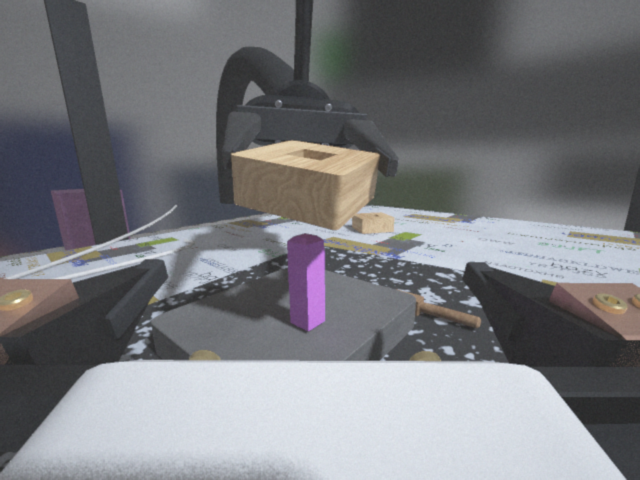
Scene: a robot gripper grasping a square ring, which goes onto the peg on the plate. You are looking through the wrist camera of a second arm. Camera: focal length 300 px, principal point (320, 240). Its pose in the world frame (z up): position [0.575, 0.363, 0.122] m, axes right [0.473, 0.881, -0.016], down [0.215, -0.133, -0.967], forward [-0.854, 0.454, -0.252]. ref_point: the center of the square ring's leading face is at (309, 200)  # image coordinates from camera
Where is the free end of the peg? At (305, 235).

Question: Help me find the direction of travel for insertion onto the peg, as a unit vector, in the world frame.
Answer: [0.00, 0.00, -1.00]
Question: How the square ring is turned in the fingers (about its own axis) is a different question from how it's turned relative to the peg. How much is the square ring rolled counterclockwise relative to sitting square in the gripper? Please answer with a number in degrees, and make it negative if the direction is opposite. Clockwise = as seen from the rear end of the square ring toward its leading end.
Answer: -30.6
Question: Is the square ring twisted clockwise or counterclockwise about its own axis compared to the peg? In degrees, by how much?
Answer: 14.9° counterclockwise
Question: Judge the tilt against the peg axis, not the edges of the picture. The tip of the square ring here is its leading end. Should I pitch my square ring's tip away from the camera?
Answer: No.
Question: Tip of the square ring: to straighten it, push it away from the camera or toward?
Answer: Toward
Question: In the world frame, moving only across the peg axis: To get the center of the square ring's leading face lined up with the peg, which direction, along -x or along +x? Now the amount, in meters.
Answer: 0.0011 m +x
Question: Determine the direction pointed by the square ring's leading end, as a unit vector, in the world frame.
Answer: [-0.23, 0.03, -0.97]
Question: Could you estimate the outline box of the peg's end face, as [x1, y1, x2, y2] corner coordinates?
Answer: [293, 232, 317, 238]
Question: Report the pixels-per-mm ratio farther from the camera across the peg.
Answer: 0.6
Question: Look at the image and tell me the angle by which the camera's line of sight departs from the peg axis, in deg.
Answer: 76.3
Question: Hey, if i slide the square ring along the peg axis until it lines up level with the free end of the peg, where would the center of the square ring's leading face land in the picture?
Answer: (310, 234)
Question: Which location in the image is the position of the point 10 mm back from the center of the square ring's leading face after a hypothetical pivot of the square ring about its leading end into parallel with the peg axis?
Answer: (308, 174)
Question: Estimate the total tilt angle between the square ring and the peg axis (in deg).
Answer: 13.3
